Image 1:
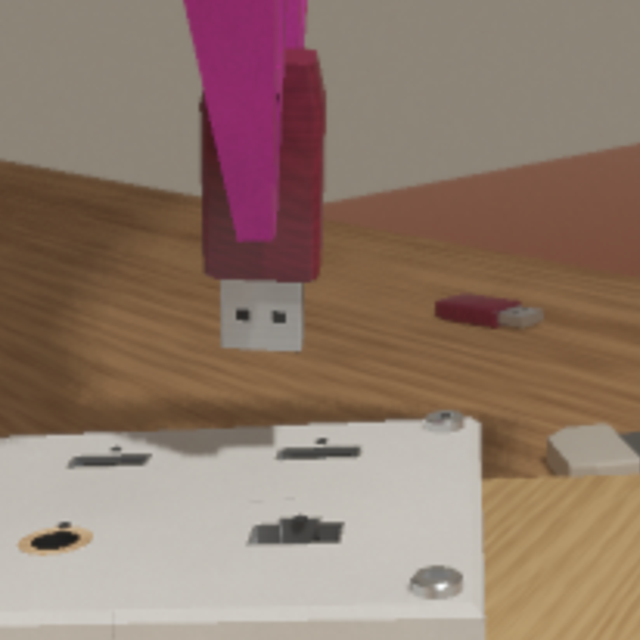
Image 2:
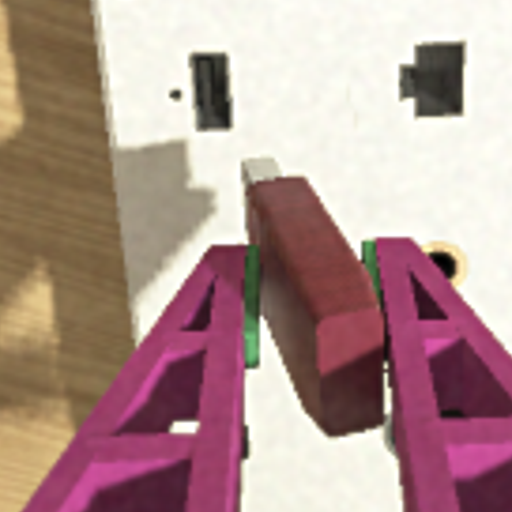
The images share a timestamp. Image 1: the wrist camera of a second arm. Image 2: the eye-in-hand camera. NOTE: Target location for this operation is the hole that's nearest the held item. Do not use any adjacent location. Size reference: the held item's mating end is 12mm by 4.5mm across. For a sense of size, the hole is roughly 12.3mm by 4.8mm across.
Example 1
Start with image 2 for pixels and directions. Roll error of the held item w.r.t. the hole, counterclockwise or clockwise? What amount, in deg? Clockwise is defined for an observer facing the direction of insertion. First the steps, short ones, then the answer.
Across its tip, its midline runs from (242, 200) to (275, 195)
Matched to the hole, that would run from (242, 200) to (275, 195)
So it's rolled about 0°
=> 0 degrees
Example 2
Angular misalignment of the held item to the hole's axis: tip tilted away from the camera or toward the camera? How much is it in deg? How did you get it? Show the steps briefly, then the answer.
Tip at (259, 197)
30 mm back along its center line: (317, 308)
If it were straight, that would be at (259, 341)
The difference has a component of 29.1 px toward the camera
At about 7.34 px/mm, that's 29.1 / 7.34 = 4.0 mm
Its back end leans asin(4.0 / 30) = 8° that way, so its tip points away from the camera
=> Away, 8 degrees
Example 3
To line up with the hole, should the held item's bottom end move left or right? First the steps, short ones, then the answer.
Tip at (259, 197), hole at (211, 91)
Gap along the axis ≈ 19.8 mm
Pushed straight in, it lands at (259, 128)
Its miss has a component of 48.9 px right
Scale that way ≈ 6.68 px/mm
Offset = 48.9 / 6.68 = 7.3 mm
=> Left
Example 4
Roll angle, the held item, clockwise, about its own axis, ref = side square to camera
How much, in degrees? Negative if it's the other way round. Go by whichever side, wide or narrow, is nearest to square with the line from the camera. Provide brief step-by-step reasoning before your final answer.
Across its tip, its midline runs from (242, 200) to (275, 195)
Square to the camera, that would run from (244, 205) to (273, 189)
So it's rolled about 21° clockwise
=> +21
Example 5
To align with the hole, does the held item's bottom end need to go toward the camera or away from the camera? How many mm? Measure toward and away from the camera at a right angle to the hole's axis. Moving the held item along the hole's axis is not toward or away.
Toward, 5.8 mm
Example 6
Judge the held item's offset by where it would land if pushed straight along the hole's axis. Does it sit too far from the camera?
Yes.
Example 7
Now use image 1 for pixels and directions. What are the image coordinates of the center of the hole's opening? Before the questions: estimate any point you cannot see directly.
(319, 453)
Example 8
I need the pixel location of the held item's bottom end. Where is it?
(262, 343)
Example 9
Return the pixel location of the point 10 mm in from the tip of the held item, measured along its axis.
(262, 282)
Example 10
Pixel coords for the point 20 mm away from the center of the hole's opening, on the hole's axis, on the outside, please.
(310, 329)
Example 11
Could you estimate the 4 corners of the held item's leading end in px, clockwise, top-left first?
(224, 334), (303, 338), (301, 352), (220, 348)
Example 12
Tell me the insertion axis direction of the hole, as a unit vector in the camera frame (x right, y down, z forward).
[0.09, 0.93, 0.35]
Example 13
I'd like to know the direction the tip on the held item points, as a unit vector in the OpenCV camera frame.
[0.02, 0.82, 0.57]
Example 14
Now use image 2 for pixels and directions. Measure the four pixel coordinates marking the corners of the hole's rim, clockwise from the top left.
(192, 55), (225, 53), (230, 127), (198, 129)
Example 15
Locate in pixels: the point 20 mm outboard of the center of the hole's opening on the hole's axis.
(205, 158)
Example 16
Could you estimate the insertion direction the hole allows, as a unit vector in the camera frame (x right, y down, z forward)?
[-0.05, -0.42, 0.91]
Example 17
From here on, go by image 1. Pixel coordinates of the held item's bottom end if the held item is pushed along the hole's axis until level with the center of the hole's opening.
(272, 468)
